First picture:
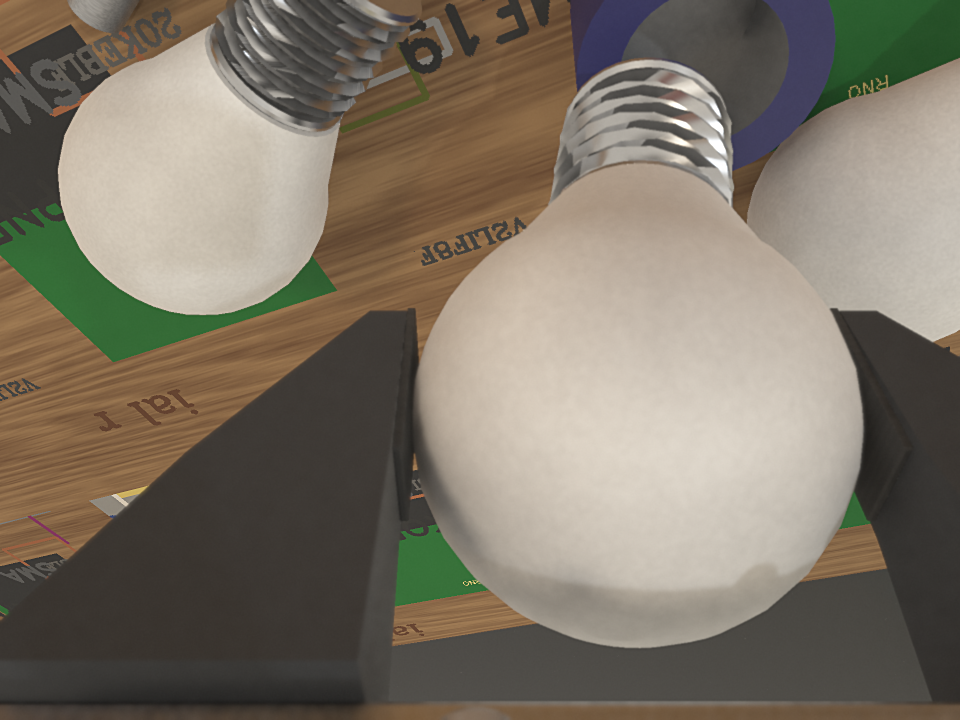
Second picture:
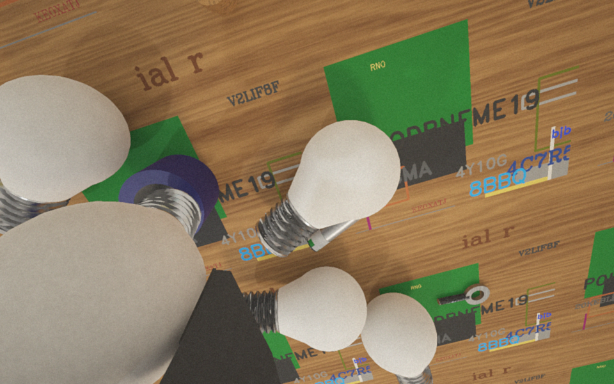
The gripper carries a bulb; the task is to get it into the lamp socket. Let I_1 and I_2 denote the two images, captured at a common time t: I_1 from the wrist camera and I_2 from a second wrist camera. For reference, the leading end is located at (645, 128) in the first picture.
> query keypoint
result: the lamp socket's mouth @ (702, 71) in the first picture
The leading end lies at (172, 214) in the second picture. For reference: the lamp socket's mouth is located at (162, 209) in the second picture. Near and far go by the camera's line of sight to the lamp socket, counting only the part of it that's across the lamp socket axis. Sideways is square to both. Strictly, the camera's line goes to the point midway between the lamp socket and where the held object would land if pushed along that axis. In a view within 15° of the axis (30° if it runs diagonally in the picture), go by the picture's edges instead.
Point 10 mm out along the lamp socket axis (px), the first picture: (712, 102)
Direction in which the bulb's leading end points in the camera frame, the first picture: [0.16, -0.77, 0.61]
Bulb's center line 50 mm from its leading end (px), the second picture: (115, 282)
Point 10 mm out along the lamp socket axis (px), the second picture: (152, 218)
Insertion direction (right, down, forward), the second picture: [-0.04, -0.39, 0.92]
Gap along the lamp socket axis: 11.2 mm
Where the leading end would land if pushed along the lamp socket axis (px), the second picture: (181, 203)
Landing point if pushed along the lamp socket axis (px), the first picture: (638, 93)

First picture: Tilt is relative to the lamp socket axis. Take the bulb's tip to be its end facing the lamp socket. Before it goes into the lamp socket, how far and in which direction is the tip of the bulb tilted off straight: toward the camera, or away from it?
3° toward the camera

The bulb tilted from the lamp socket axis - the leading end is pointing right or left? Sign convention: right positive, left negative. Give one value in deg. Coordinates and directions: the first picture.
9

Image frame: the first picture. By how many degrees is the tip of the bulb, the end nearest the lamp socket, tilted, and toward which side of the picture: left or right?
9° to the right
